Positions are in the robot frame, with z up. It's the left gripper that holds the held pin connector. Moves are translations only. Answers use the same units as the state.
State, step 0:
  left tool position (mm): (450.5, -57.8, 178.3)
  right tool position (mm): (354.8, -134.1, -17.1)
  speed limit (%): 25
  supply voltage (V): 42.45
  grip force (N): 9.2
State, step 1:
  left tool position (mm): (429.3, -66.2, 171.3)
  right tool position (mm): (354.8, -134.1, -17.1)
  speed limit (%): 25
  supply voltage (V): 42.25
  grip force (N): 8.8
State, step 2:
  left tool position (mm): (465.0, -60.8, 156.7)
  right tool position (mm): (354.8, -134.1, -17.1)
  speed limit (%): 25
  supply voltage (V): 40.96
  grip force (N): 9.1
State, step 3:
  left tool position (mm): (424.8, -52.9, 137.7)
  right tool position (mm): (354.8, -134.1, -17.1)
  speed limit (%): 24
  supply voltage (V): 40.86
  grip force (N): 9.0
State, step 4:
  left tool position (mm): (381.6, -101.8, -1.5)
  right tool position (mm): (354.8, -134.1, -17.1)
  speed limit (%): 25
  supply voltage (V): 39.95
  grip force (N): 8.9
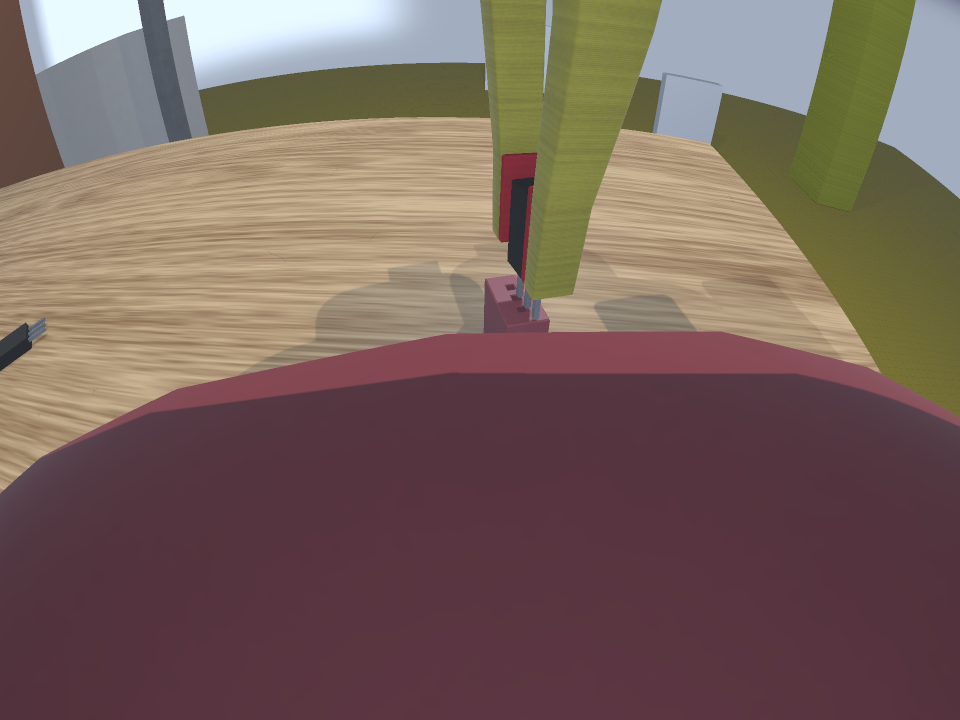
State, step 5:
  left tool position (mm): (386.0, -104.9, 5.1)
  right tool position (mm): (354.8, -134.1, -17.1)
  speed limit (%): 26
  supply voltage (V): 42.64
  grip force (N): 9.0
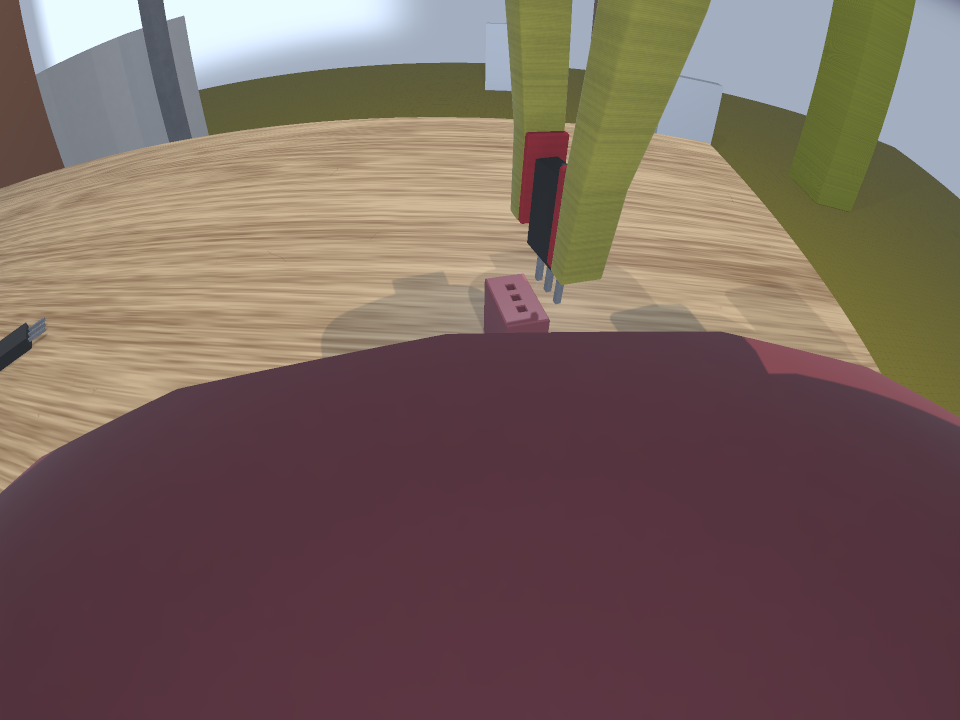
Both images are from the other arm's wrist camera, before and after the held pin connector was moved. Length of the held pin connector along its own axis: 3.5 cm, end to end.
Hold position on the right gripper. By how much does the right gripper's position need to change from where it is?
(0.0, 0.0, 0.0)

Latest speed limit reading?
26%
